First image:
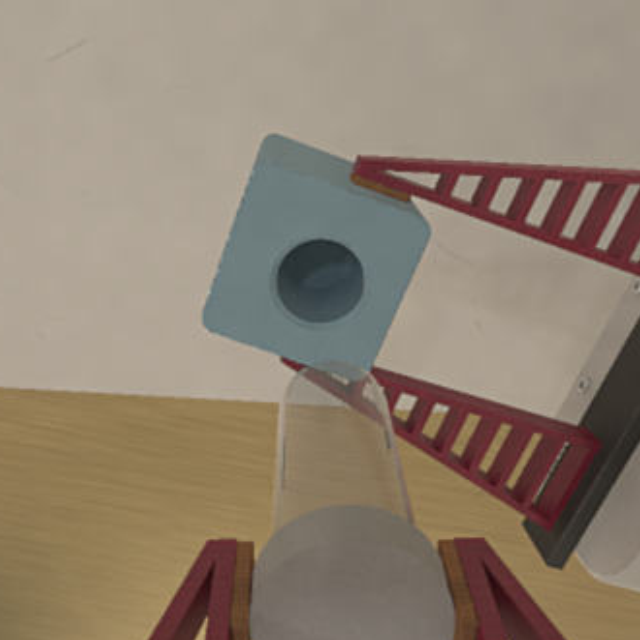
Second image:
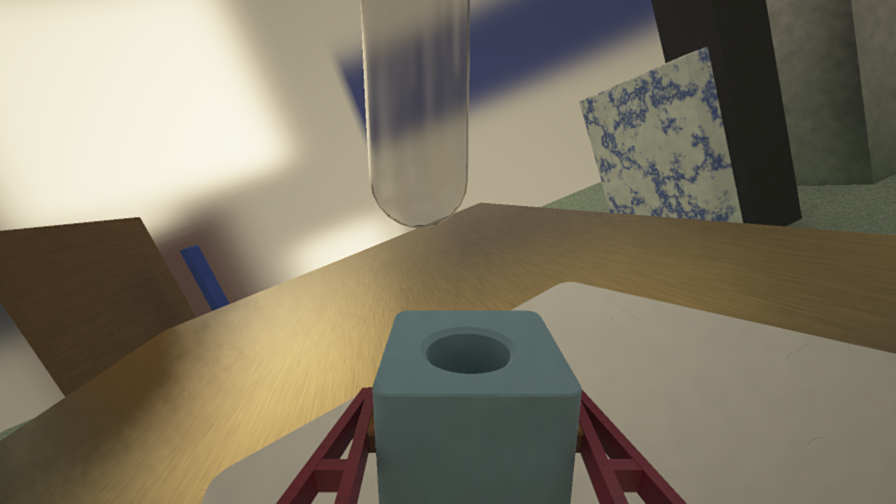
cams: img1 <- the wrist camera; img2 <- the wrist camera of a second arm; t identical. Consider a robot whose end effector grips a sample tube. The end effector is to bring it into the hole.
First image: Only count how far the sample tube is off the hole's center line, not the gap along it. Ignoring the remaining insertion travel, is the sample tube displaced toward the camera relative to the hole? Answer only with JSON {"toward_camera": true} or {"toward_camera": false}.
{"toward_camera": false}
